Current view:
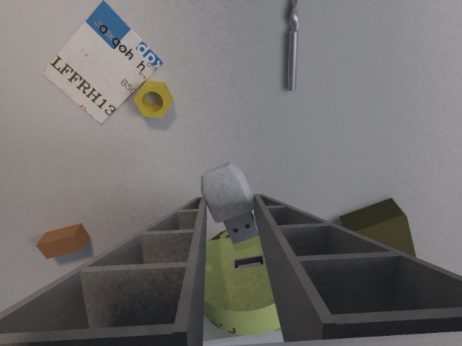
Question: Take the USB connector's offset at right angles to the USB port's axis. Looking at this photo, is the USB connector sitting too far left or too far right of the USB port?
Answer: It's sitting too far right.

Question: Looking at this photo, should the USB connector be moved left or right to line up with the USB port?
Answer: It should be moved left.

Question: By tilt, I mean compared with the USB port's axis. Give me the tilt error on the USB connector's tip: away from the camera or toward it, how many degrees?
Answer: Toward the camera, 15°

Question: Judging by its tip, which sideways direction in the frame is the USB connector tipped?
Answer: Right

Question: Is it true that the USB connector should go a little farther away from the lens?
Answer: No
